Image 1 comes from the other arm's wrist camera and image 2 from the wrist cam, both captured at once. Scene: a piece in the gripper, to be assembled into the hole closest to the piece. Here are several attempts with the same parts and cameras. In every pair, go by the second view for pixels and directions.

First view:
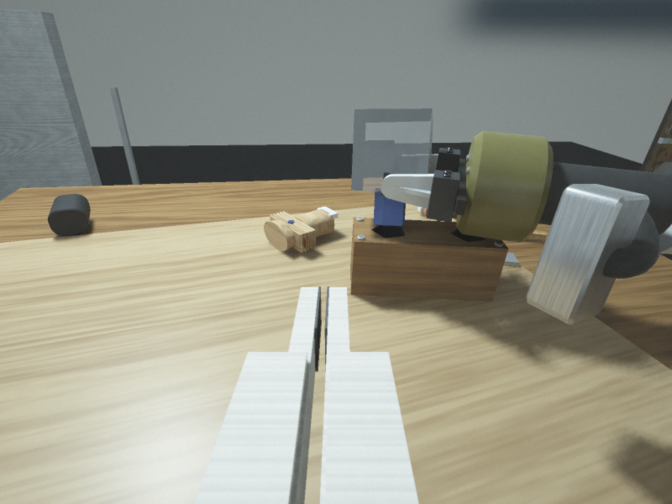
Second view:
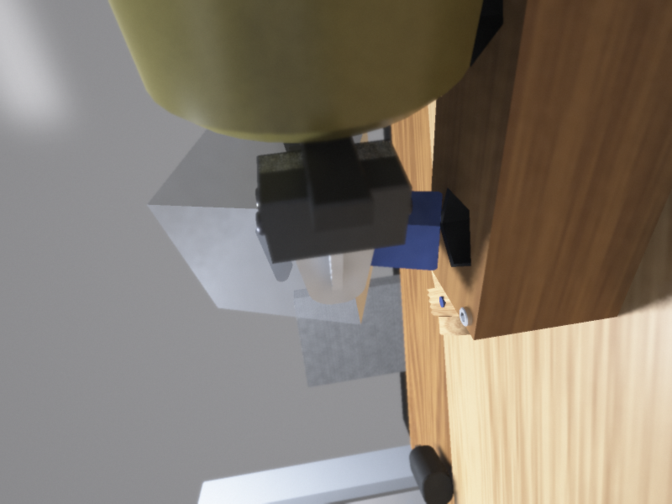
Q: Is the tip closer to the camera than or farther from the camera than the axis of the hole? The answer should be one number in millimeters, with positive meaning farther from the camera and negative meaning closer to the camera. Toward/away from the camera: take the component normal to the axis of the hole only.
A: 0
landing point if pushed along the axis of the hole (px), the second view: [454, 230]
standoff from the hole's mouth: 5 mm

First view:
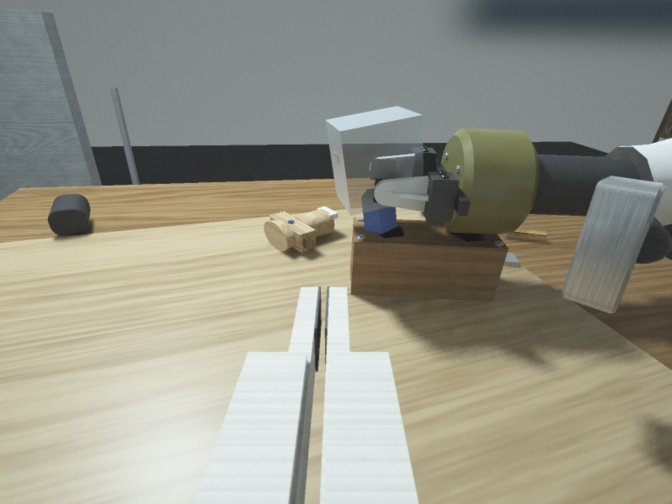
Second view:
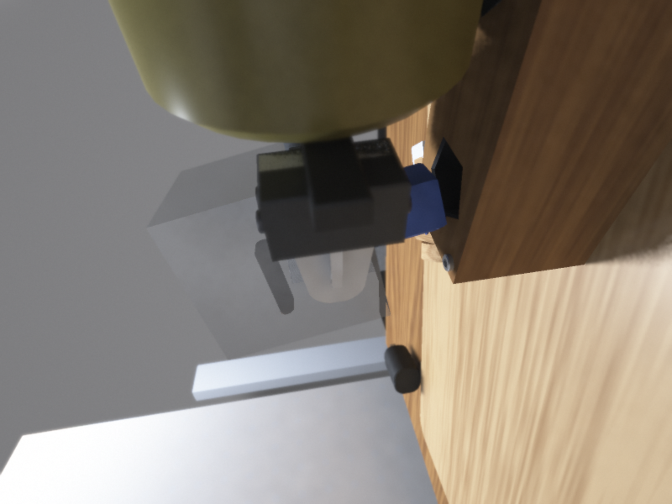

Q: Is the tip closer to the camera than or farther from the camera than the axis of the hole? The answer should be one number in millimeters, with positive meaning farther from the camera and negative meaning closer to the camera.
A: 5
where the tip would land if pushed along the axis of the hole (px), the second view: [442, 196]
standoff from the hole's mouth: 3 mm

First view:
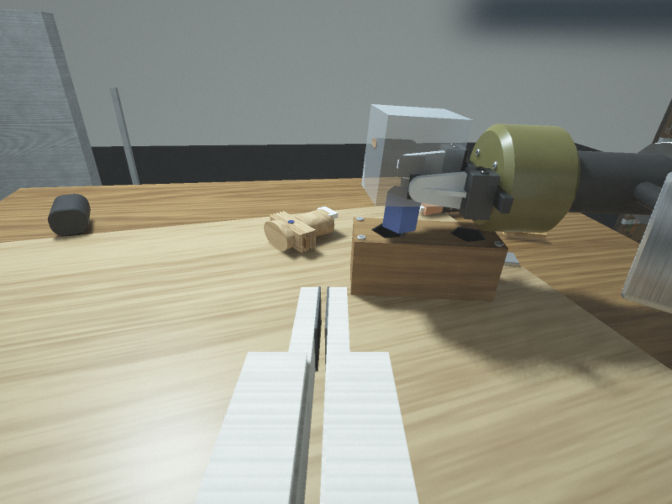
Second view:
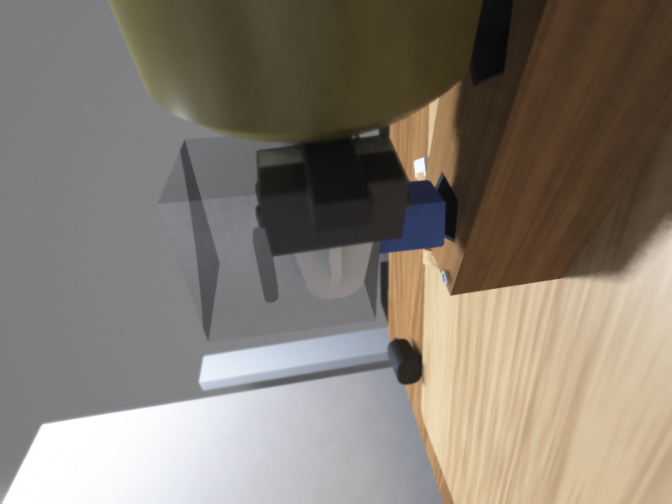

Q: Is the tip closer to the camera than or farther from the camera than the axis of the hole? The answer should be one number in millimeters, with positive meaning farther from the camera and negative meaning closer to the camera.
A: -10
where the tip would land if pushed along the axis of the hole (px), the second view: [454, 213]
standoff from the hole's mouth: 8 mm

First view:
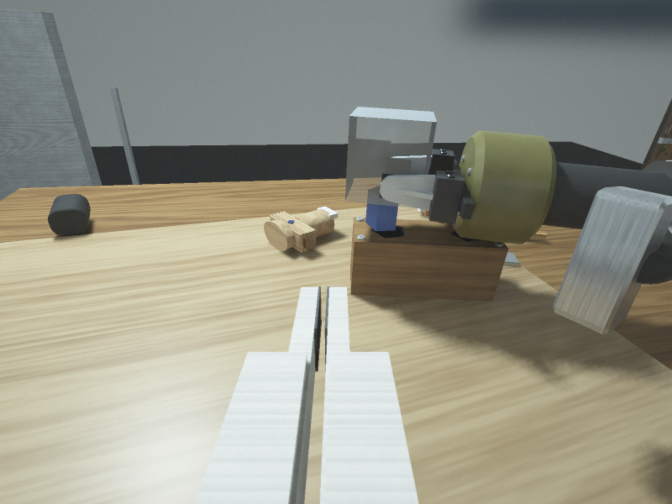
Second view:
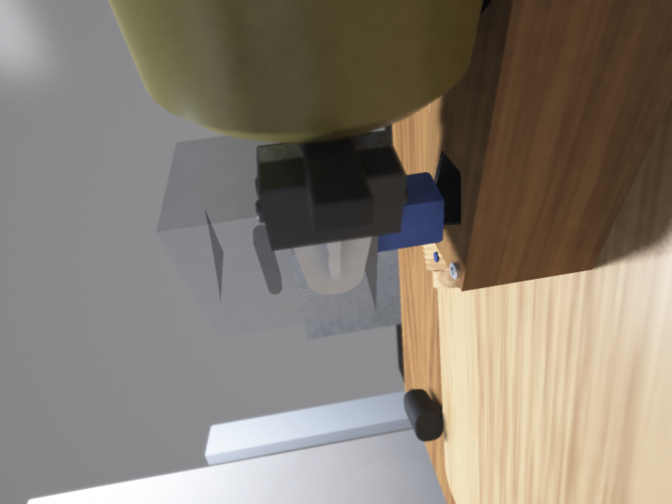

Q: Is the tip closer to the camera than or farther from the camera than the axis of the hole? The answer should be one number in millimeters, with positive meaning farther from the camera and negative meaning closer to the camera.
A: 3
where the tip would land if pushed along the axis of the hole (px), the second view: [445, 206]
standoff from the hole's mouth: 5 mm

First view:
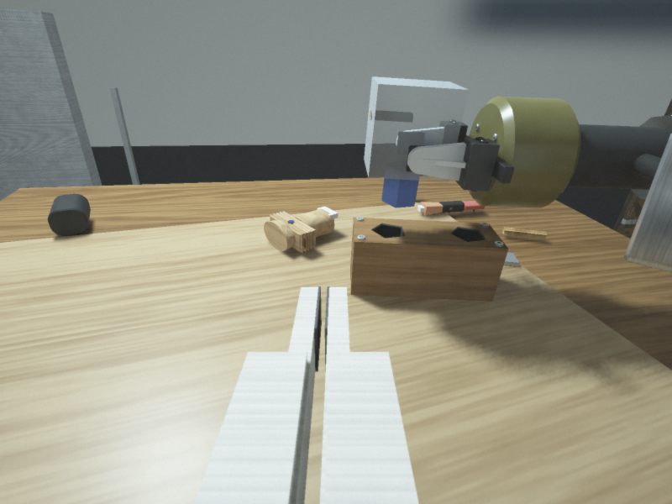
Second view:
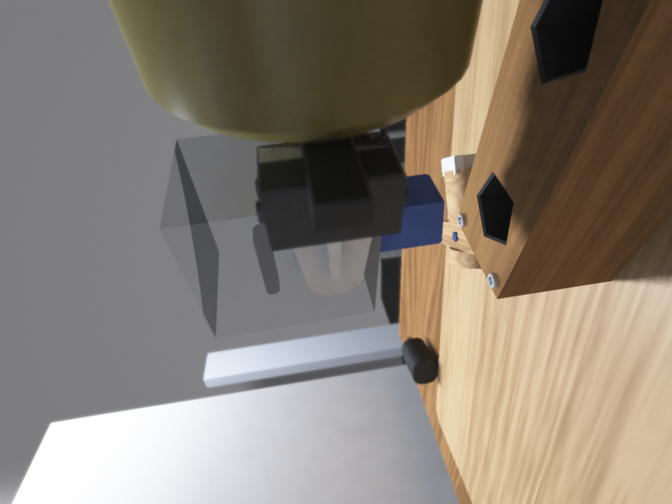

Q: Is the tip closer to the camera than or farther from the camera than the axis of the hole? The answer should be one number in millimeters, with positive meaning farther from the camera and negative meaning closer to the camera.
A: -3
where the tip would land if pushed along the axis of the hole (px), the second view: [497, 201]
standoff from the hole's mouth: 25 mm
